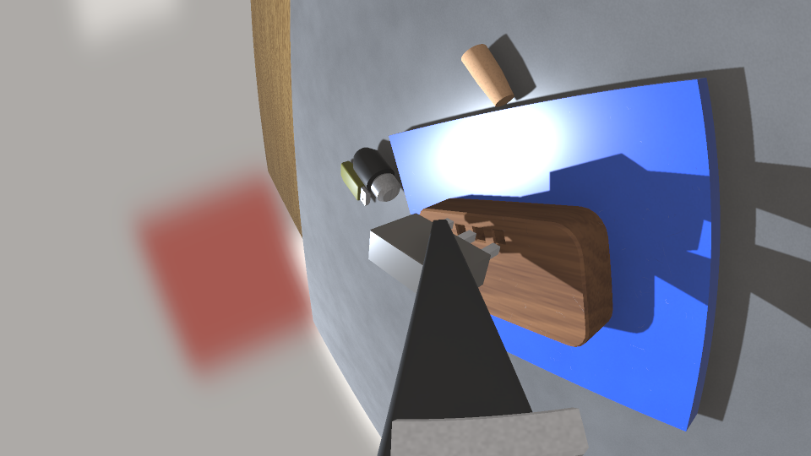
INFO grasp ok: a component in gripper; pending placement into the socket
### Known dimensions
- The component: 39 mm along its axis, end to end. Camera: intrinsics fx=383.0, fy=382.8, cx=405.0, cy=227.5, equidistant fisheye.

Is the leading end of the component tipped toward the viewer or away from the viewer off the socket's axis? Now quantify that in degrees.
15° away
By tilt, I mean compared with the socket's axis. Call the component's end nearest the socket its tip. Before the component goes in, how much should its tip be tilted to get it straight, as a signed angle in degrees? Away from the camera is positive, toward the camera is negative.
-15°
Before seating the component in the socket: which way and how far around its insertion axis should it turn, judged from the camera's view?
counterclockwise 25°
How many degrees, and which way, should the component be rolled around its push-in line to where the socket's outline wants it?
25° counterclockwise.
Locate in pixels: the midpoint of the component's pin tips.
(472, 235)
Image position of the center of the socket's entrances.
(478, 234)
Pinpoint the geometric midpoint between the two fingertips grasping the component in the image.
(439, 246)
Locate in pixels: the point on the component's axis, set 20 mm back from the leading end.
(440, 251)
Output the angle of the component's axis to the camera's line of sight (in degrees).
41
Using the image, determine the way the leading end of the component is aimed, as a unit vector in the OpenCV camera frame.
[0.71, -0.28, 0.64]
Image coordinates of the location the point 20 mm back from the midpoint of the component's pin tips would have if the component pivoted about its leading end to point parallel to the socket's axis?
(433, 254)
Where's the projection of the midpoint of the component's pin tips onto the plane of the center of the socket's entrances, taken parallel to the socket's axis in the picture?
(477, 232)
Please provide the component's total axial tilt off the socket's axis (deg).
15
